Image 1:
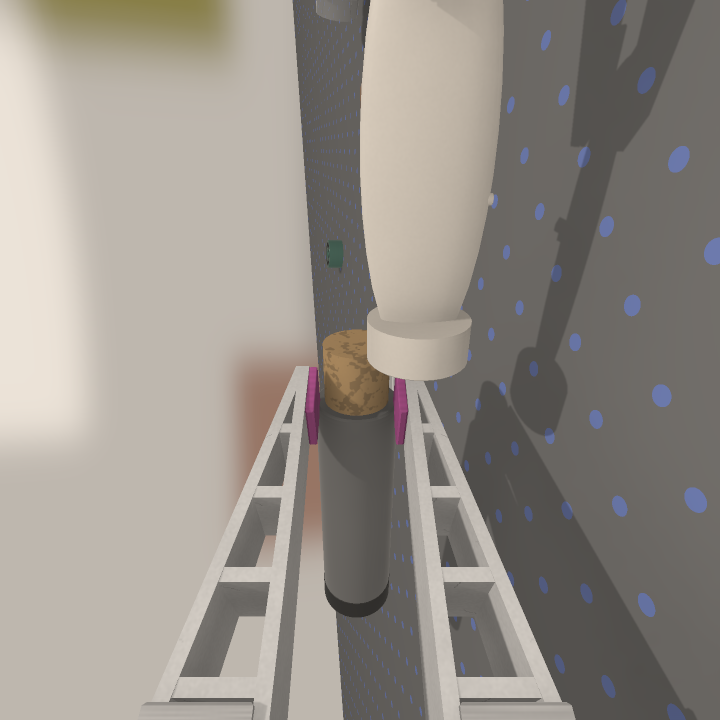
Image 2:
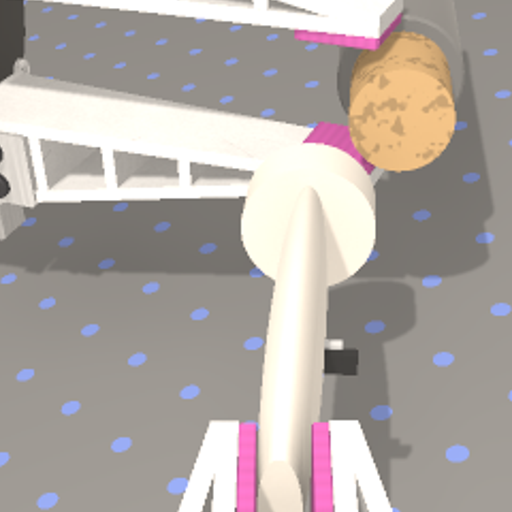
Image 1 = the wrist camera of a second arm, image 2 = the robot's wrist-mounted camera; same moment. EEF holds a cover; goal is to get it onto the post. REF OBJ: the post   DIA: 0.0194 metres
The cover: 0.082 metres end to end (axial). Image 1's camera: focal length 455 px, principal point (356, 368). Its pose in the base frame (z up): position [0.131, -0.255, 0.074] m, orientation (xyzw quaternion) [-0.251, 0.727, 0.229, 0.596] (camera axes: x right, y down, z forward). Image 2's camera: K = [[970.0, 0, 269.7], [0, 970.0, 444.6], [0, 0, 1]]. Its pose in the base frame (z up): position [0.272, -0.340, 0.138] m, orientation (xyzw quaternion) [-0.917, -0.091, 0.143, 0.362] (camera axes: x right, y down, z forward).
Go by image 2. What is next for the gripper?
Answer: Shift the cover 16 mm to the right and 15 mm toward the viewer. Then slide it straight on.
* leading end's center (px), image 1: (416, 356)
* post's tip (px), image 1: (356, 343)
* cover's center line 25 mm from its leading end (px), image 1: (422, 257)
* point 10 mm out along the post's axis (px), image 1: (356, 310)
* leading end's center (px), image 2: (310, 203)
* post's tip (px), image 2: (401, 122)
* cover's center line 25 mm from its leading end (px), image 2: (303, 274)
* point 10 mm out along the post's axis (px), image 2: (402, 147)
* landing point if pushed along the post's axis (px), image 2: (311, 194)
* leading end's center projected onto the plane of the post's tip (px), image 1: (415, 370)
